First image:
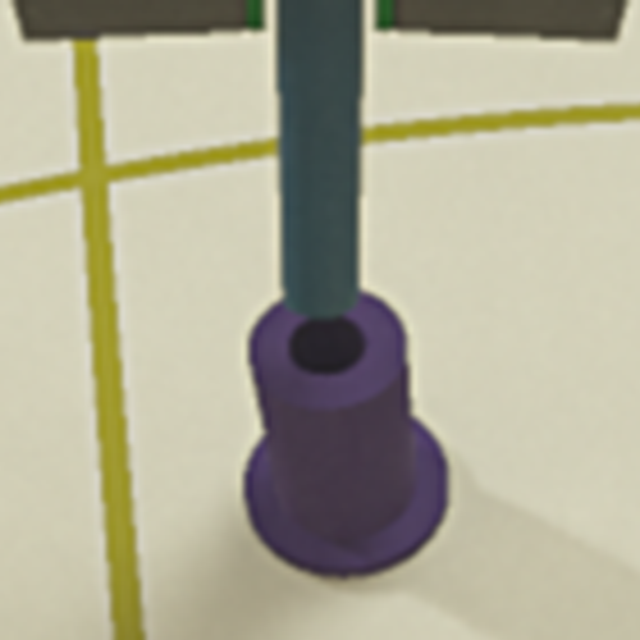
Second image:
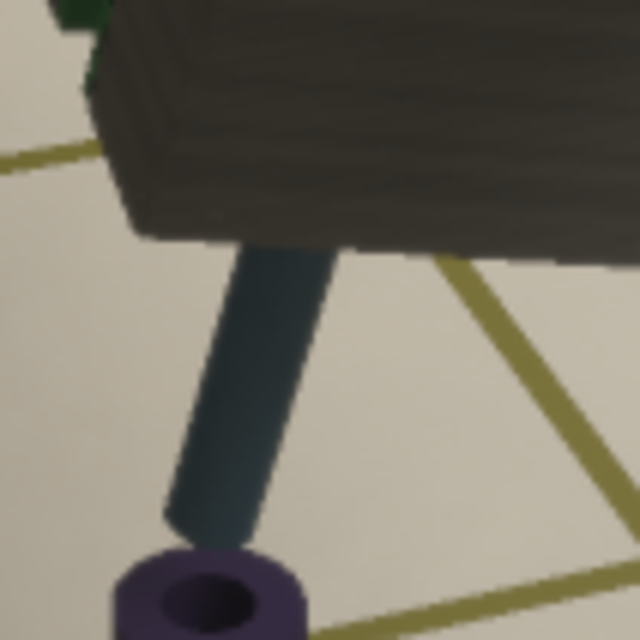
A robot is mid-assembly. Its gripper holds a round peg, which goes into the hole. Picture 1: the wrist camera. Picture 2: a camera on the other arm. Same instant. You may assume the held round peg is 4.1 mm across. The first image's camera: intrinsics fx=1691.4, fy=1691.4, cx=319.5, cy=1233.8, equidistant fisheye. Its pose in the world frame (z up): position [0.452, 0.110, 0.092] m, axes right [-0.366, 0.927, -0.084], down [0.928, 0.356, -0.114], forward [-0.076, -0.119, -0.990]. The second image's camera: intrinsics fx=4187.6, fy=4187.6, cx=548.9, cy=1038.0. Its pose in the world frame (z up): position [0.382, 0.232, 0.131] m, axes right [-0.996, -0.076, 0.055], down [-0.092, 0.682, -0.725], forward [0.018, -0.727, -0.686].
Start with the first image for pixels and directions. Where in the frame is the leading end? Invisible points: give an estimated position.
[319, 294]

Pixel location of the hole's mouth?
[327, 344]

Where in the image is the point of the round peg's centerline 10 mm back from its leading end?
[319, 140]

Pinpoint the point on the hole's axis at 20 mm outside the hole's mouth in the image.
[290, 91]

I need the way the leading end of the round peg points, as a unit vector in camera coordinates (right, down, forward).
[0.00, 0.32, 0.95]

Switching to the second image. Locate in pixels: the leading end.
[209, 520]

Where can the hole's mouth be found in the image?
[209, 603]

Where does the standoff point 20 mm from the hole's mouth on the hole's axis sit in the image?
[208, 218]

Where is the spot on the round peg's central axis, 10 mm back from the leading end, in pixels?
[262, 338]

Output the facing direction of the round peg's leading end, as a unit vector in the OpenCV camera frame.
[-0.28, 0.69, 0.67]

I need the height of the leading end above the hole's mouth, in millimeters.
4.6 mm

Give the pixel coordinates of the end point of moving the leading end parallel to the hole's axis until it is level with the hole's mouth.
[209, 603]

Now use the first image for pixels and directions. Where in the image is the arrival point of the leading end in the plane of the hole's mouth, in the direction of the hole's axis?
[327, 344]

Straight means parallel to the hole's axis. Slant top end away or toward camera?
toward
